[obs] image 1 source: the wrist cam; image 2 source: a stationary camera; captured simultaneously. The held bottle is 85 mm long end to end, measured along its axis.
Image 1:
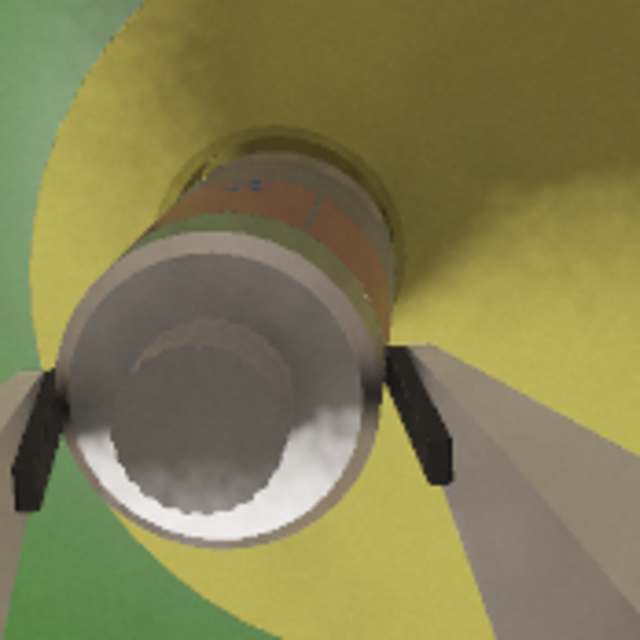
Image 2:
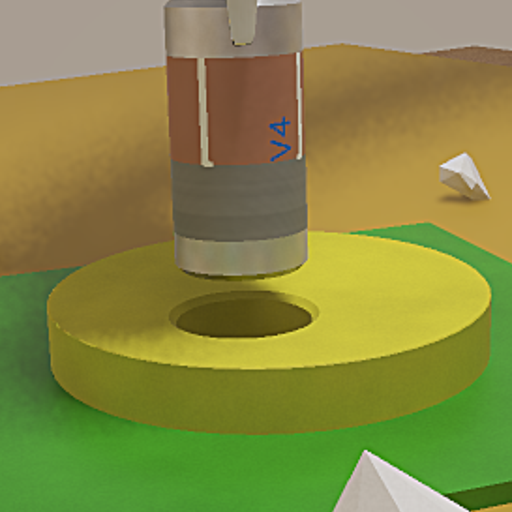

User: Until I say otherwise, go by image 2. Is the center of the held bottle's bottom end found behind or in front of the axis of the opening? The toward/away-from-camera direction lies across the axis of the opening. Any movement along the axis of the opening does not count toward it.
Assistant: behind
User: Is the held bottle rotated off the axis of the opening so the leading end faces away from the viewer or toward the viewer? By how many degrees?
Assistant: toward, 3°
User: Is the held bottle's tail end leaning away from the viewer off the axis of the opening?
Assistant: yes
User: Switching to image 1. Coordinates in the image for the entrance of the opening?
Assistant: (276,253)
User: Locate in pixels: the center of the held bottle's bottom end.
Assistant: (277,268)
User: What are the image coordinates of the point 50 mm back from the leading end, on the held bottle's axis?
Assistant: (238,347)
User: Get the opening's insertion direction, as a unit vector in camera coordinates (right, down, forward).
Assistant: [0.20, -0.21, 0.96]
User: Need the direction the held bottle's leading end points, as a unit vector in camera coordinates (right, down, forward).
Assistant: [0.14, -0.21, 0.97]
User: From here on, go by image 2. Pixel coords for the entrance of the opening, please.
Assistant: (244,313)
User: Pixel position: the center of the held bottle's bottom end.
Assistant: (241,266)
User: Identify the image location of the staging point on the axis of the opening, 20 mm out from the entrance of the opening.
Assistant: (241,242)
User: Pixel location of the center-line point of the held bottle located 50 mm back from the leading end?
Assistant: (235,83)
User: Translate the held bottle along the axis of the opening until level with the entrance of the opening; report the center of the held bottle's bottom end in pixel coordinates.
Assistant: (243,310)
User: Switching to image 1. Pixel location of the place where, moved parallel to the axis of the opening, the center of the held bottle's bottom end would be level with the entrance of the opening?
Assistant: (289,252)
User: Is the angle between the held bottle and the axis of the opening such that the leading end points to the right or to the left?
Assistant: left
